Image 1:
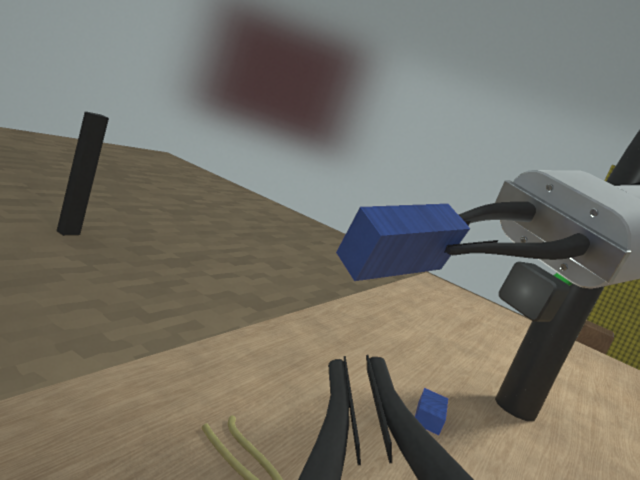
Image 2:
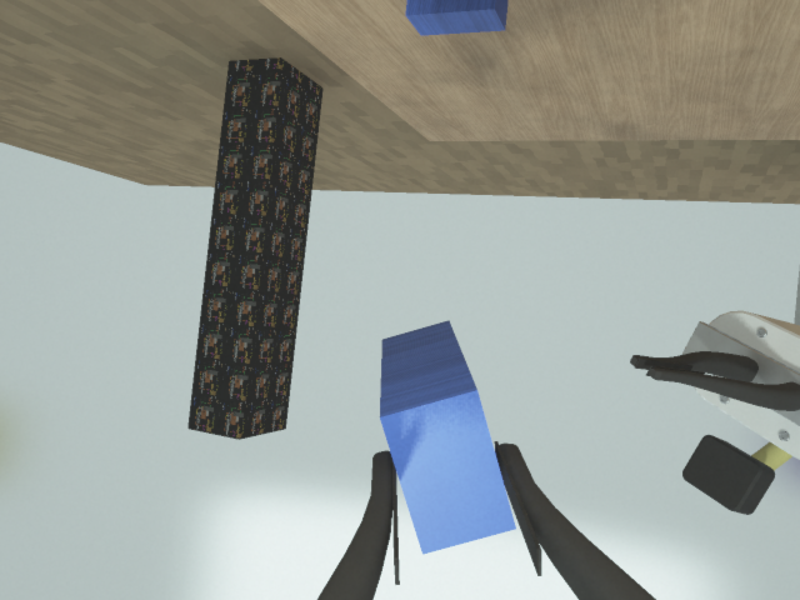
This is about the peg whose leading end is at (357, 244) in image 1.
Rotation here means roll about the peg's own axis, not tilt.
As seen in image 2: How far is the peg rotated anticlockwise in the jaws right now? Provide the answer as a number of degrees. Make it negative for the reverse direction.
+13
